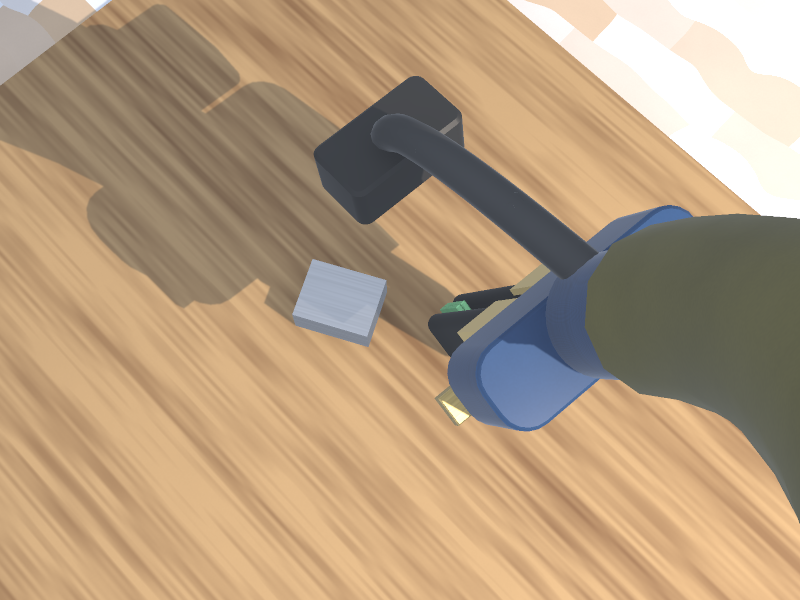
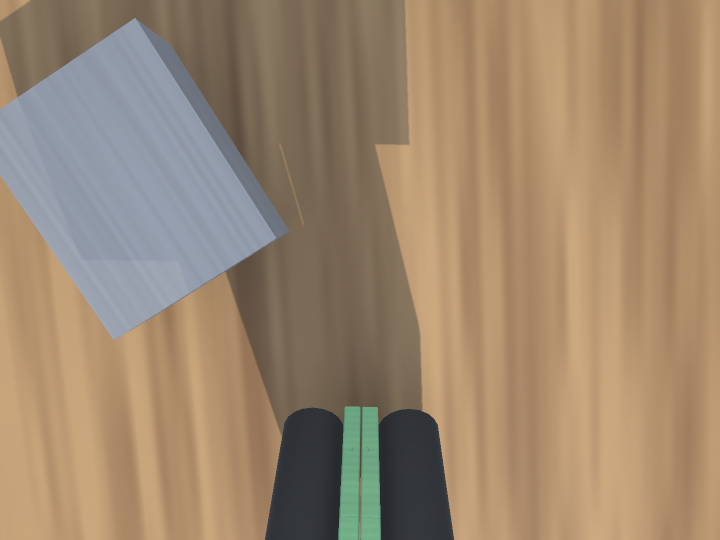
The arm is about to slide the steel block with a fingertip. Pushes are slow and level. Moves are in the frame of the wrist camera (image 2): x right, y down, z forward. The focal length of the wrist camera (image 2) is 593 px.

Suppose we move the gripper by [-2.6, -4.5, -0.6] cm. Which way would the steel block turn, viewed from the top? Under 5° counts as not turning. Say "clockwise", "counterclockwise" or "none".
counterclockwise
